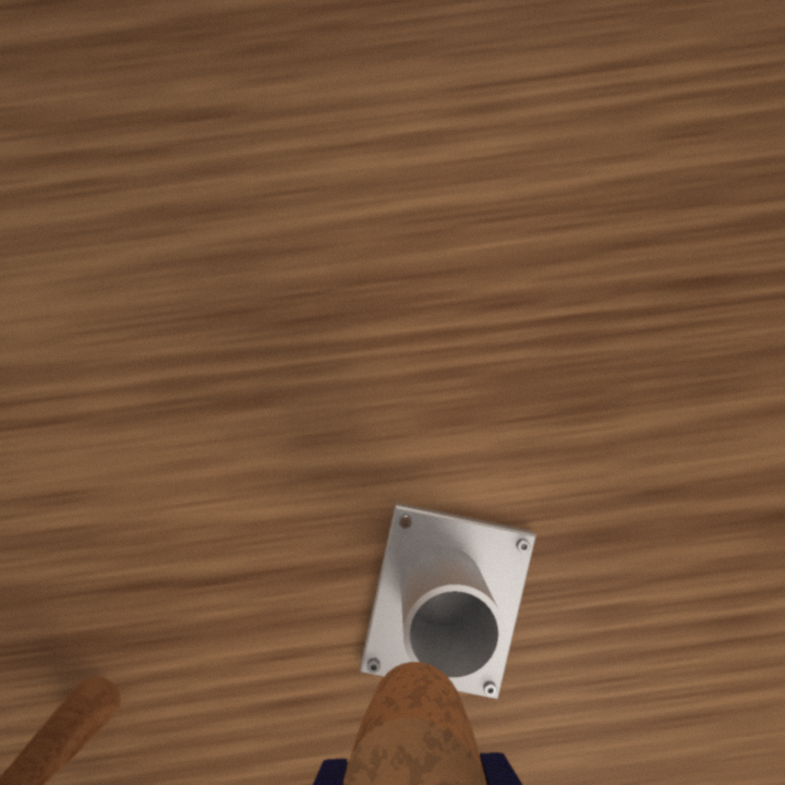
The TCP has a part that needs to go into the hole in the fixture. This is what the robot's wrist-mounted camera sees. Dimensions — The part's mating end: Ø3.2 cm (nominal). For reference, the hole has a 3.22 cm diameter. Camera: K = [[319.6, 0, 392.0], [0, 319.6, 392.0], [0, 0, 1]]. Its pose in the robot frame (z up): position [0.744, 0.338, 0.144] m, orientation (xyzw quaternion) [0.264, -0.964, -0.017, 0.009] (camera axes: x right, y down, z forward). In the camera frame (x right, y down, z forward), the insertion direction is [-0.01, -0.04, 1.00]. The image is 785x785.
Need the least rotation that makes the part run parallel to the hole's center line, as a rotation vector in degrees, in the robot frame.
[-5, -11, 0]

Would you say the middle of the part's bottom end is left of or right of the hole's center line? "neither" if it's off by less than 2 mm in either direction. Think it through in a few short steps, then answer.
Leading end at [417, 711], hole at [454, 634]
Gap along the axis ≈ 18.1 mm
Pushed straight in, it lands at [413, 659]
Its miss has a component of 44.4 px left
Scale that way ≈ 2.77 px/mm
Offset = 44.4 / 2.77 = 16.0 mm
Answer: left

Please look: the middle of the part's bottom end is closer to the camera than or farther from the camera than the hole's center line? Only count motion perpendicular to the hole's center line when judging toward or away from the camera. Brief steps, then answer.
Leading end at [417, 711], hole at [454, 634]
Gap along the axis ≈ 18.1 mm
Pushed straight in, it lands at [413, 659]
Its miss has a component of 18.0 px farther from the camera
Scale that way ≈ 2.68 px/mm
Offset = 18.0 / 2.68 = 6.7 mm
Answer: farther

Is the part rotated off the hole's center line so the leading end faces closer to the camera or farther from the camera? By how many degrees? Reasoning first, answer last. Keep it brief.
If it were straight, the part would be seen about 47° from end-on
It's seen about 37° from end-on
Its tail end leans 47 - 37 = 10° closer to the camera, so its leading end points farther from the camera
Answer: 10° farther

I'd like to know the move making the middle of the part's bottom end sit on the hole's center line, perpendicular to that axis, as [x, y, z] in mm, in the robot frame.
[-7.9, -15.4, 0.0]

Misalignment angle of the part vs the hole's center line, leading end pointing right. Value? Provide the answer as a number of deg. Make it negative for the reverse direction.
5

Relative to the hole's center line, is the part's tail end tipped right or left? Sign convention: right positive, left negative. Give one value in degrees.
-5

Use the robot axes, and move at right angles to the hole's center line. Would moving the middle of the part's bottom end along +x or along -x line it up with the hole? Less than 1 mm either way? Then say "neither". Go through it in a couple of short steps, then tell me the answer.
Move right ≈ 16.0 mm, along [-0.77, -0.64, 0.00]
Move farther from the camera ≈ -6.7 mm, along [-0.64, 0.77, 0.00]
x: 16.0 × -0.77 + -6.7 × -0.64 = -8.0 mm
Answer: -x
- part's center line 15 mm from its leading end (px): [416, 760]
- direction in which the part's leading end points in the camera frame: [0.10, 0.14, 0.99]
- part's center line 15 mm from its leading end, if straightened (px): [422, 771]
